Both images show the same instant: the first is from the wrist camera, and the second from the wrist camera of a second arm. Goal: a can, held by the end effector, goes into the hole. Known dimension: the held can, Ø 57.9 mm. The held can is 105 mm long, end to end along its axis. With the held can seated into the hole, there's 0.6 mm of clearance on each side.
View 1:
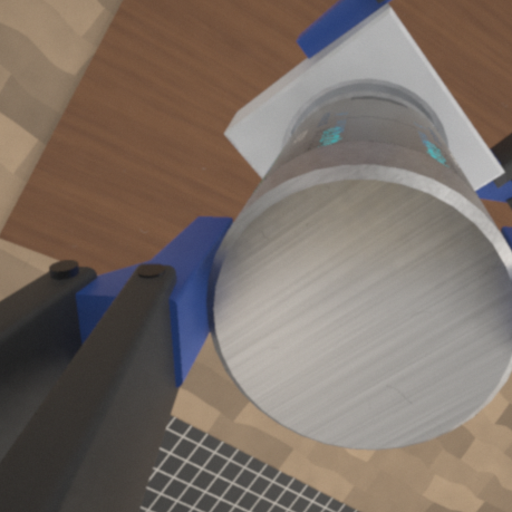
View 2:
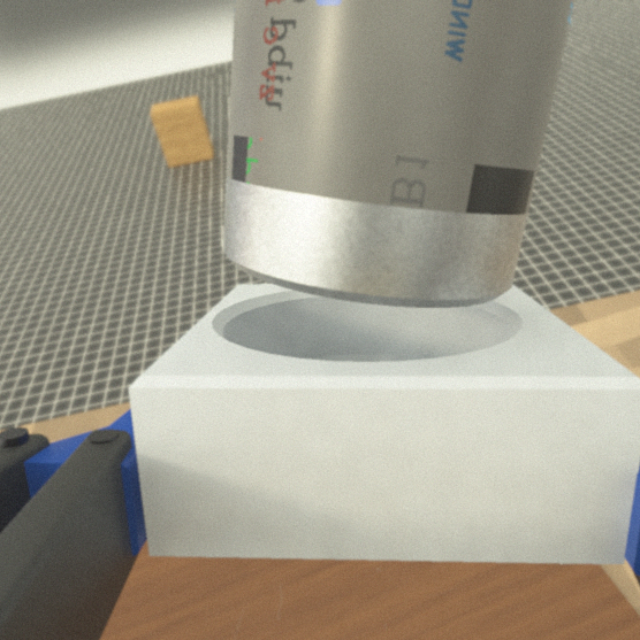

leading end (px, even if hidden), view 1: (364, 170)
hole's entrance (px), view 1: (363, 161)
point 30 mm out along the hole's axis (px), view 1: (367, 195)
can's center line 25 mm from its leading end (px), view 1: (364, 191)
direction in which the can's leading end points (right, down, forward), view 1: [0.11, -0.27, 0.96]
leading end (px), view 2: (365, 269)
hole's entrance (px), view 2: (364, 314)
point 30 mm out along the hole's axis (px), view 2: (365, 164)
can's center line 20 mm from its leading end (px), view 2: (379, 168)
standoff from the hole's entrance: 9.4 mm
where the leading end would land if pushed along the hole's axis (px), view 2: (365, 314)
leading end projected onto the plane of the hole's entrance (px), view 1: (363, 161)
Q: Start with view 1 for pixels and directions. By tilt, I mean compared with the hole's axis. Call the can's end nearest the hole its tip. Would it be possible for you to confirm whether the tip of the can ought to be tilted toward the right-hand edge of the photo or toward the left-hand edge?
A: It ought to be tilted toward the left-hand edge.
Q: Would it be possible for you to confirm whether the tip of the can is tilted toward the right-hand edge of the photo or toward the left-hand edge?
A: It is tilted toward the right-hand edge.
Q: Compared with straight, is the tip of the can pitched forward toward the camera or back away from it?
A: The tip is pitched back away from the camera.
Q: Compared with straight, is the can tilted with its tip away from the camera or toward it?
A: It's tilted with its tip away from the camera.
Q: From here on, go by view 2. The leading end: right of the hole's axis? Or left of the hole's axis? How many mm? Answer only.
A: 0.1 mm right
